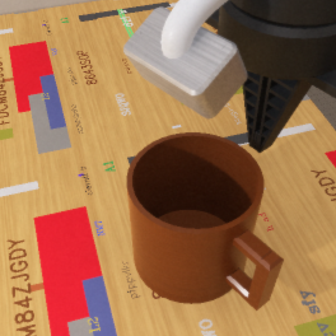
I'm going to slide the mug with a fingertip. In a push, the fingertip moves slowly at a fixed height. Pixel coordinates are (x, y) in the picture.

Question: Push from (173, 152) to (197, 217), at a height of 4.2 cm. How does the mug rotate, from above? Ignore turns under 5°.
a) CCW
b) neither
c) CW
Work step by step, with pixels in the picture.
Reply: In the picture, it goes mostly down.
The center of mass is at (197, 230). Projected to the push's height, it's at (197, 224).
The push's line passes through the center of mass.
Pushing down, through the center of mass, slides it with almost no turn.
Answer: b
